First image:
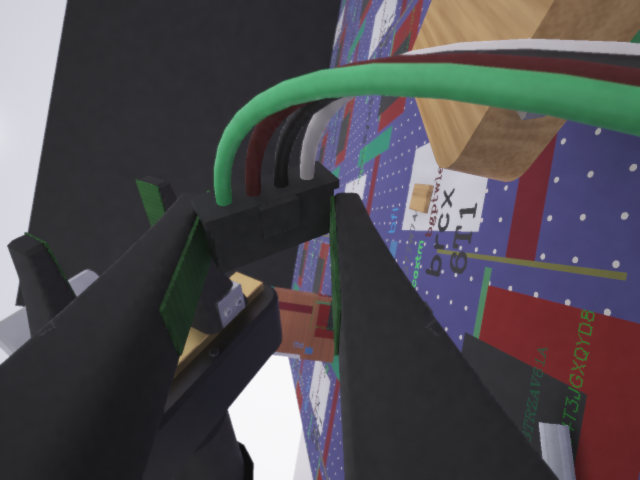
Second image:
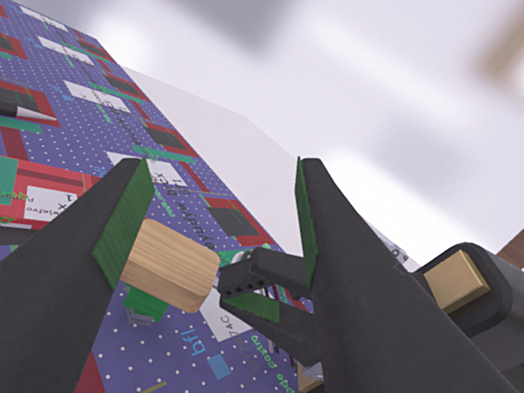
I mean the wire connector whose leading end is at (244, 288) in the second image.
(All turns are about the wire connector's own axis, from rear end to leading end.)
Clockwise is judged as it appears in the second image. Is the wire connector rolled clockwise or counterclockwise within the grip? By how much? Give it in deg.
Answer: clockwise, 31°
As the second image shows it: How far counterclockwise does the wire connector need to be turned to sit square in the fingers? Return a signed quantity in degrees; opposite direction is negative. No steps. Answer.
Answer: 31
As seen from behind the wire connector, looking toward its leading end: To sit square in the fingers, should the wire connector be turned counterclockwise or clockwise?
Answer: clockwise
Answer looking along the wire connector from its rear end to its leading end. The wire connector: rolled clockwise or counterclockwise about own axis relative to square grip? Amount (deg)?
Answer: counterclockwise, 31°
